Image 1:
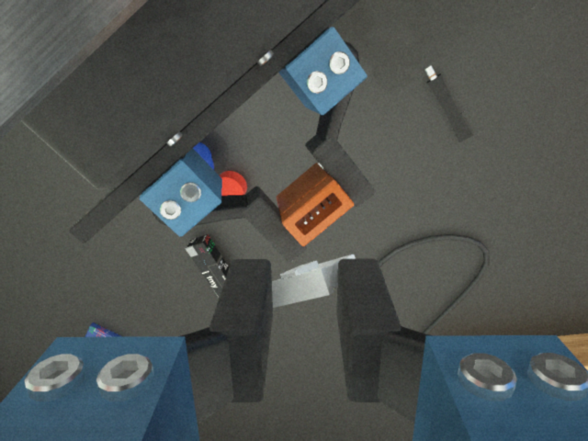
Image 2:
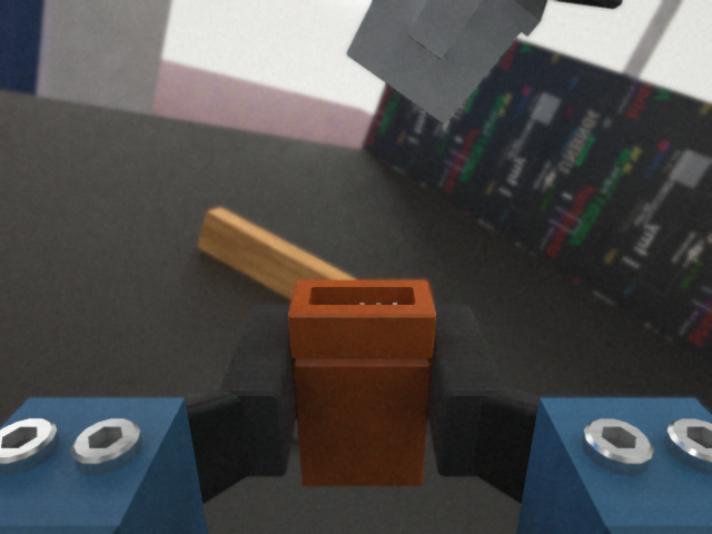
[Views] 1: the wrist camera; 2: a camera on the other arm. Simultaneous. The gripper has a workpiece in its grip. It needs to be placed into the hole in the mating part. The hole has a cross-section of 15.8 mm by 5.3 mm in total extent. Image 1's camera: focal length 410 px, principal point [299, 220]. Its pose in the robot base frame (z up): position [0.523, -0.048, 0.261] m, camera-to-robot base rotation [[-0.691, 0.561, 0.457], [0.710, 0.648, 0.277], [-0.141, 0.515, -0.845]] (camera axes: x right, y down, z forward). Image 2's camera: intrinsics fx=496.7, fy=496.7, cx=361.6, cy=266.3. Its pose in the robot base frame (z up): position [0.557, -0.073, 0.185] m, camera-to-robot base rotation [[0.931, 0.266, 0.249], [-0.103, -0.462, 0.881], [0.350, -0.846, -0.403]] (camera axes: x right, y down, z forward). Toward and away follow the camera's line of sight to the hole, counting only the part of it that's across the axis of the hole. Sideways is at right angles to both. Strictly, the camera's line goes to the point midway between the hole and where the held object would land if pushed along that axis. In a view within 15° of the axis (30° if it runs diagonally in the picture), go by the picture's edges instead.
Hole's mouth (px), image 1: [318, 214]
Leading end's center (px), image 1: [330, 270]
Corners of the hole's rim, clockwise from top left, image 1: [293, 224], [332, 191], [343, 204], [304, 236]
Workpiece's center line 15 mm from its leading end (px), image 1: [297, 287]
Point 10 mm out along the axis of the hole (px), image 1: [323, 223]
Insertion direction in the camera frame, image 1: [-0.11, -0.29, 0.95]
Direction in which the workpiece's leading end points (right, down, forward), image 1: [0.55, -0.14, 0.83]
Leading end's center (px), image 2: [401, 82]
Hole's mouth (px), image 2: [362, 295]
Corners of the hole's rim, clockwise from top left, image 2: [311, 286], [412, 286], [415, 304], [308, 304]
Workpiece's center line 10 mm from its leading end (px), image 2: [443, 16]
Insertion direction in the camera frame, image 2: [0.00, 0.89, 0.46]
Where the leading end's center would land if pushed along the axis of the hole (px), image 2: [394, 283]
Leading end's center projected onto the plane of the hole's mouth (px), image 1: [313, 232]

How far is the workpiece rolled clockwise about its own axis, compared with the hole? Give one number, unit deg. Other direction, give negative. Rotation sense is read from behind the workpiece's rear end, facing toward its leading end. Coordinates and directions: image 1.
15.7

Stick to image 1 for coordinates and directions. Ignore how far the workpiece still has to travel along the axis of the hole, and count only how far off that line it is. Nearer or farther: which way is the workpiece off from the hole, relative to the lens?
Farther

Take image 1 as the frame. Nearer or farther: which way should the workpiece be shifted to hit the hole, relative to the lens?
Nearer

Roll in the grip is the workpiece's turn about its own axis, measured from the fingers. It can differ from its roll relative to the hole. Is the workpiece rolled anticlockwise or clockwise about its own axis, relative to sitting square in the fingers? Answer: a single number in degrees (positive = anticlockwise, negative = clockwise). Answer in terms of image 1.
21.6

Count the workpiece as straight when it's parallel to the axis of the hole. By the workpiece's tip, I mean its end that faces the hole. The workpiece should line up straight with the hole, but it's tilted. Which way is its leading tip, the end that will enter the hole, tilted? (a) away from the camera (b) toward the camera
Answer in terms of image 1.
a

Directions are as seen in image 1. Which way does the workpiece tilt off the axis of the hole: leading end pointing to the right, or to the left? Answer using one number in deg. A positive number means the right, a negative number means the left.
31.5

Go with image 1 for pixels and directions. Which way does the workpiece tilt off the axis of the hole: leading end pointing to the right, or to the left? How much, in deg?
Right, 31.5 degrees

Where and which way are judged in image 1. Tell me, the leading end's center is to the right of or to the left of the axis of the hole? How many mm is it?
Left, 4.1 mm

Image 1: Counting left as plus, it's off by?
4.1 mm

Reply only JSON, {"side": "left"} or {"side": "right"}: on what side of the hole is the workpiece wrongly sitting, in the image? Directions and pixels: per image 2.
{"side": "right"}

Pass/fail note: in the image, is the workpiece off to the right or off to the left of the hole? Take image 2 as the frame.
Off to the right

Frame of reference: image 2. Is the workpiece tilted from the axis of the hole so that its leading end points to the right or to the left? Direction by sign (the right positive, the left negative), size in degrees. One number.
-26.2

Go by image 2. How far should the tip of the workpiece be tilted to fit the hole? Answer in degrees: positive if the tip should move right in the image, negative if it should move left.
+26.2°
